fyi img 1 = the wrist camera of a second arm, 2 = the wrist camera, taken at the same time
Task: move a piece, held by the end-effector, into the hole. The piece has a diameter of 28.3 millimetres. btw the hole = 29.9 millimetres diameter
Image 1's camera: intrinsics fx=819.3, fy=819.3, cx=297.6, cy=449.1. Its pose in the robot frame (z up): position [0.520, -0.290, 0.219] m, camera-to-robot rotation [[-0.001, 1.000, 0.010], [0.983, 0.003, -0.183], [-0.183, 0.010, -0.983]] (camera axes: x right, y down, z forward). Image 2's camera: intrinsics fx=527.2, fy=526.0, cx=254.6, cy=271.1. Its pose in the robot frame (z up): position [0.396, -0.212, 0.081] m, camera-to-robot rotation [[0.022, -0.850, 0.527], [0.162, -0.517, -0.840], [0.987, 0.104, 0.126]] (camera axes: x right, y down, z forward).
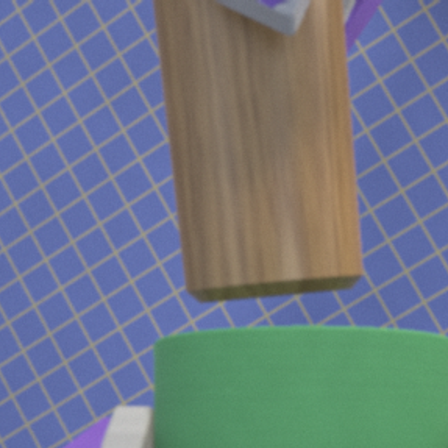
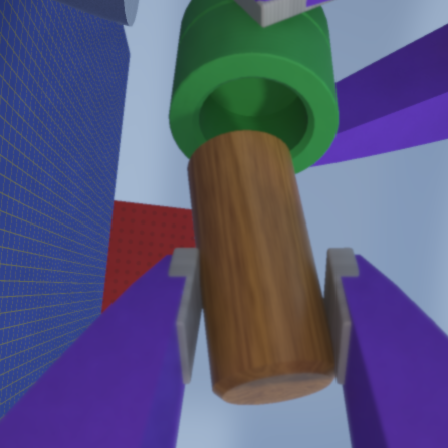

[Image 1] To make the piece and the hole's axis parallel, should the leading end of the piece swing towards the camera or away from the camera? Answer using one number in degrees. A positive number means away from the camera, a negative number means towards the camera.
-9
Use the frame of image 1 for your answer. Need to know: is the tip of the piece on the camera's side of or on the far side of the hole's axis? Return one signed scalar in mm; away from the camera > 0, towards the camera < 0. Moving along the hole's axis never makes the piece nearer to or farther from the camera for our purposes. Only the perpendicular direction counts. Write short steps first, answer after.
Image 1: leading end at x=275, y=296, hole at x=304, y=344
Image 2: leading end at x=238, y=161, hole at x=253, y=127
Let g be the gap along the axis, d the offset away from image 1's camera, and s the offset to the right in image 1
s ≈ -4.4 mm
In image 1 it looks 7.5 mm out along the axis: 0.99 g - 0.1 d = 7.5
In image 2 it looks -3.9 mm across the axis (right is positive): -1.0 d - 0.04 s = -3.9
Solving: g = 8.0 mm, d = 4.1 mm
Final answer: +4.1
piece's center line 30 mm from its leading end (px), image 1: x=257, y=97
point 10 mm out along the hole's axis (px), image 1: x=304, y=278
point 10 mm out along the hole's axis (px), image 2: x=253, y=154
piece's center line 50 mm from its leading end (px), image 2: x=267, y=333
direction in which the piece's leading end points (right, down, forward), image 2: [-0.15, -0.88, 0.44]
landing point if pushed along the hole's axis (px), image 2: x=239, y=140
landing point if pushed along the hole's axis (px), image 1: x=276, y=346
